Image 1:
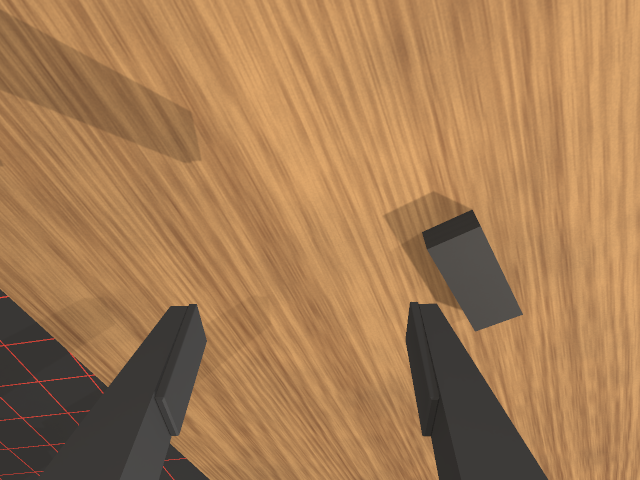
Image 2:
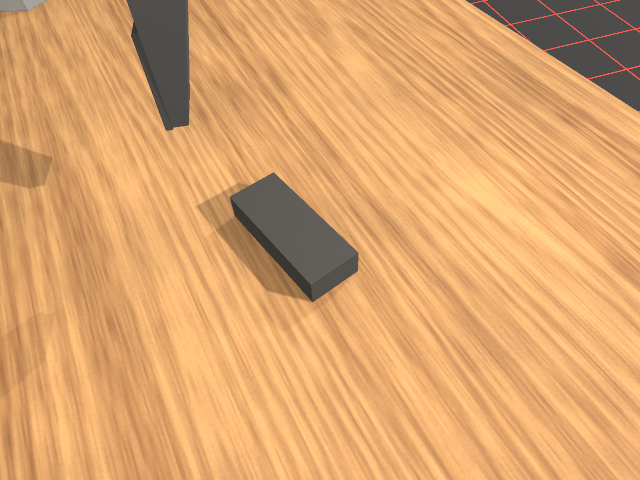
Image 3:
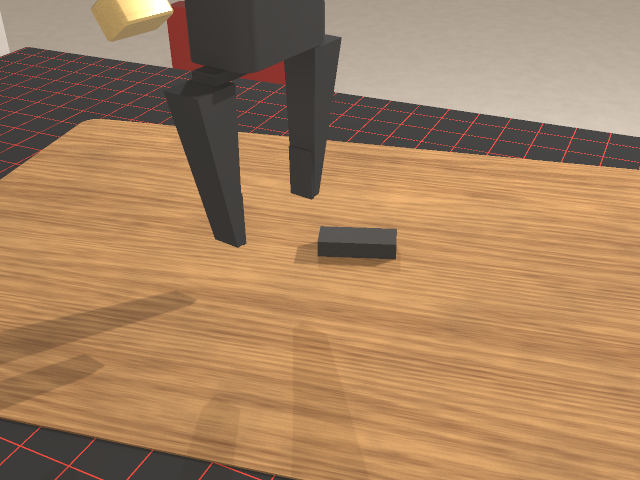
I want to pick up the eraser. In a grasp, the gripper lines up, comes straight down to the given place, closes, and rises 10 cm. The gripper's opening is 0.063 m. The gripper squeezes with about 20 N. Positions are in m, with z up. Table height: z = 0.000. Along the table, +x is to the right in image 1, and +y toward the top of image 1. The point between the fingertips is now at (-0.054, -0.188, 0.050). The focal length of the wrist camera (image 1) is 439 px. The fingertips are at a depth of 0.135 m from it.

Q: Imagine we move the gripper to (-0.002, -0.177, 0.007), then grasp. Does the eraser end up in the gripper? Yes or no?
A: No

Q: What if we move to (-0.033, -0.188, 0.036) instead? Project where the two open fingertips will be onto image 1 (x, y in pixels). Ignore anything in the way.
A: (274, 290) and (464, 288)

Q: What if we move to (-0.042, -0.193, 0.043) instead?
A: (247, 315) and (440, 314)
